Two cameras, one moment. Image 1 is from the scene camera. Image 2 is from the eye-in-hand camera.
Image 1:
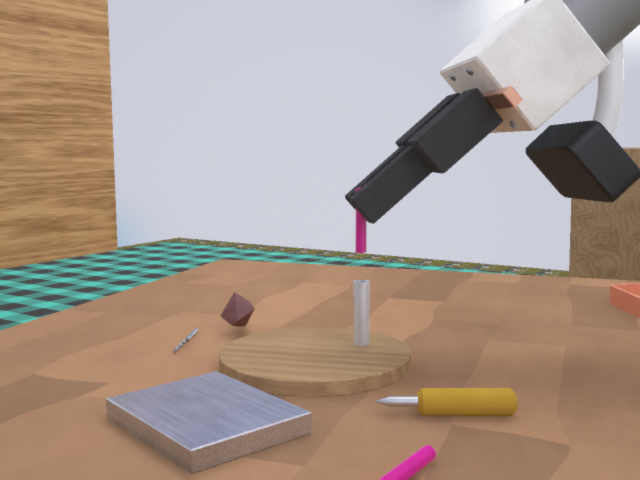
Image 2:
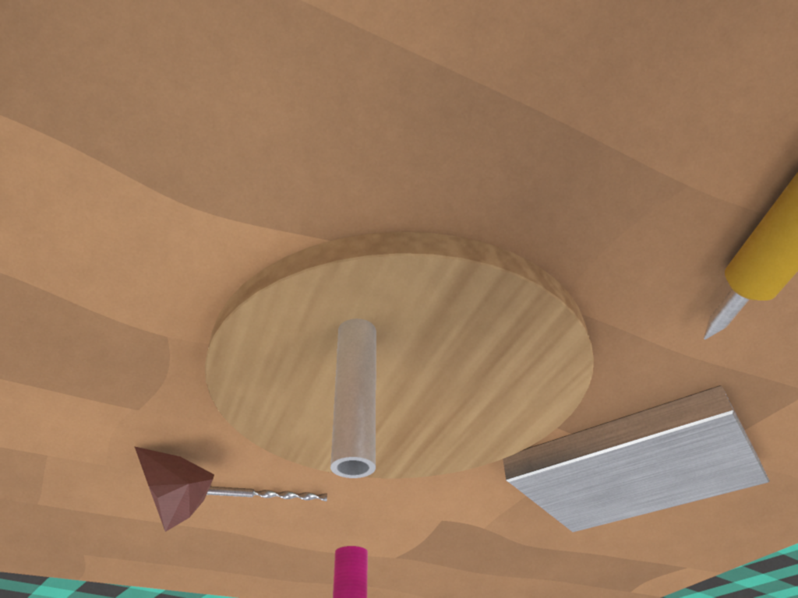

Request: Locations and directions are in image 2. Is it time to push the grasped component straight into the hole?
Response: Yes. It's lined up and straight, so push it straight in.
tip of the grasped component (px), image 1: x=360, y=252
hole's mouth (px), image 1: x=361, y=281
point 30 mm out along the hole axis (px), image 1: x=361, y=229
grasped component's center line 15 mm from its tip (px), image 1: x=361, y=226
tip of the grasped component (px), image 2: x=351, y=551
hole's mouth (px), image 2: x=353, y=467
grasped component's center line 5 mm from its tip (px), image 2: x=350, y=579
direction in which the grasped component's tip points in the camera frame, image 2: [-0.02, -0.74, 0.68]
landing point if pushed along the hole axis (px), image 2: x=353, y=468
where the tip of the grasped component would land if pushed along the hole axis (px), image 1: x=361, y=281
